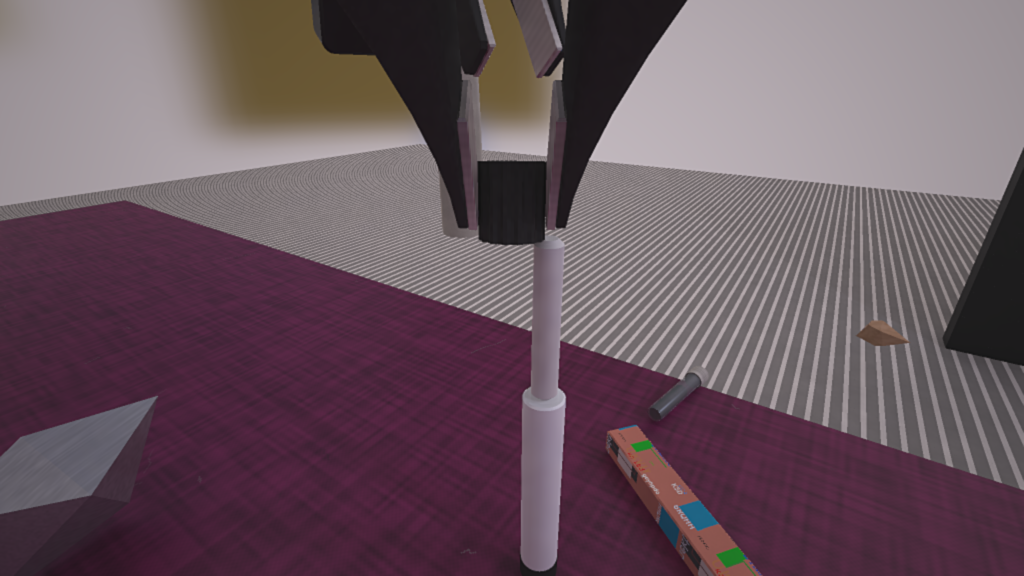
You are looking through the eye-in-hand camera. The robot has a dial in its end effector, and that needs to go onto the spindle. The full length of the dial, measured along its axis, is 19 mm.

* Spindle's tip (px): (549, 238)
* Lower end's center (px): (511, 239)
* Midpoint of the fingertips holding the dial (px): (512, 211)
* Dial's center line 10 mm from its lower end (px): (511, 197)
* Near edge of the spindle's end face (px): (549, 241)
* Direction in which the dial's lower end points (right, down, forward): [0.00, 0.96, 0.28]
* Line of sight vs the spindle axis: 72°
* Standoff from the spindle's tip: 1.3 mm
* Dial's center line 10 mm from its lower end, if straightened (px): (511, 198)
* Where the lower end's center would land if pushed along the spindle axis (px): (511, 244)
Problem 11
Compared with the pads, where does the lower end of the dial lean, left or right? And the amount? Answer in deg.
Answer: 0°
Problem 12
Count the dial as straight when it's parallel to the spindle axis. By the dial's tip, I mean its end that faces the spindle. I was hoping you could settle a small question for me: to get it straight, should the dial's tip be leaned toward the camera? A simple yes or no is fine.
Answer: No
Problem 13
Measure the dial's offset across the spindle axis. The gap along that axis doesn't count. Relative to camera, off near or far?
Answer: Near
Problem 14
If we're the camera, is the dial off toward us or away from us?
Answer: toward us
